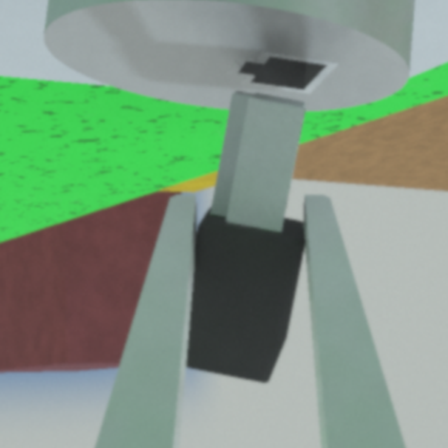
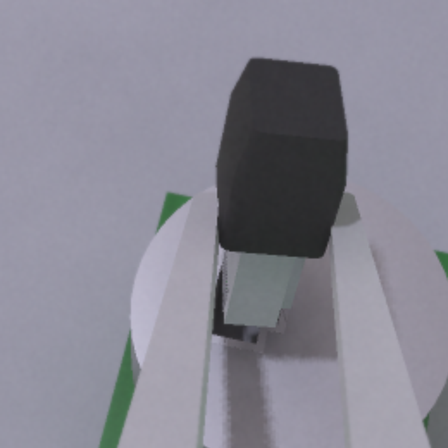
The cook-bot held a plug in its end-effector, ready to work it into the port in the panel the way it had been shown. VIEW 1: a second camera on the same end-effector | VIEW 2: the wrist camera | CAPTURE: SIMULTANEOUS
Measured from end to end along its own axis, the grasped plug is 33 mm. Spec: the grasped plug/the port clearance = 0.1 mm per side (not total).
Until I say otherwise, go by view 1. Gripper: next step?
Swing the plug's tail end 5° right and 19° to the near side, pivoting on its leading end. Twist it 12° clockwise, as seen from its tail end. Shift the plug 0.7 mm right and 0.7 mm to the far side. Then slide it straight in.
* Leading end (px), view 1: (279, 99)
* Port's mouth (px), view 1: (287, 73)
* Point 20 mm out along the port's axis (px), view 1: (272, 236)
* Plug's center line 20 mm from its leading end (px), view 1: (248, 260)
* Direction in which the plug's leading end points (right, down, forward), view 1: [0.18, -0.97, -0.18]
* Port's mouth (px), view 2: (239, 297)
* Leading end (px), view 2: (247, 292)
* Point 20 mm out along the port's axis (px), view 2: (251, 232)
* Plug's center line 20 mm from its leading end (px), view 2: (275, 181)
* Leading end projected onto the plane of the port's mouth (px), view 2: (245, 302)
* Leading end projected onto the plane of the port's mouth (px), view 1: (281, 71)

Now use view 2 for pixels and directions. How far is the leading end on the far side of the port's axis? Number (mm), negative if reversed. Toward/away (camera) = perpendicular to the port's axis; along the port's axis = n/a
-0.6

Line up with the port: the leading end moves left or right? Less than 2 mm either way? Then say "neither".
neither

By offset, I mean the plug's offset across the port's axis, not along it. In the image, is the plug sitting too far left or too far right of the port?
Right
